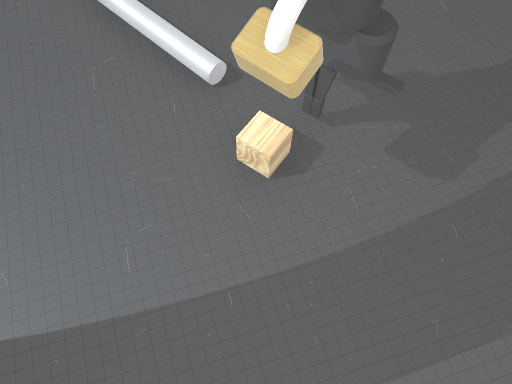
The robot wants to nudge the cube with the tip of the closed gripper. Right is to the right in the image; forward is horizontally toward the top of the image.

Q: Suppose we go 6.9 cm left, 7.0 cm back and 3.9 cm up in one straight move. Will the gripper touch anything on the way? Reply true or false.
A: true
